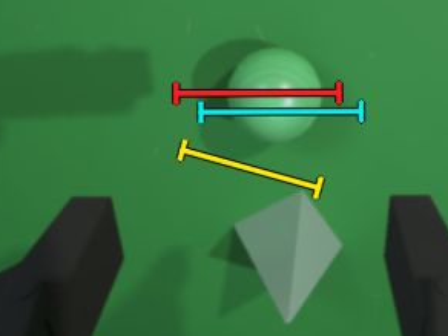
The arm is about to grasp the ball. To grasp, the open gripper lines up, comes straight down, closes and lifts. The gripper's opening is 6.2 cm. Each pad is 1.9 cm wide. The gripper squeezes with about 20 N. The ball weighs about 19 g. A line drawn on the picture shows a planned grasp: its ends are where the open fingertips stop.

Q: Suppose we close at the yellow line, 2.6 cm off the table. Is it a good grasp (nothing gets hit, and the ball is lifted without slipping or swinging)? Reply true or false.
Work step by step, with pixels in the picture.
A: Open fingertips: (182, 150) and (318, 187)
Way in: clear.
Between the pads: nothing. They close 0.6 cm to the side of it.
Answer: false
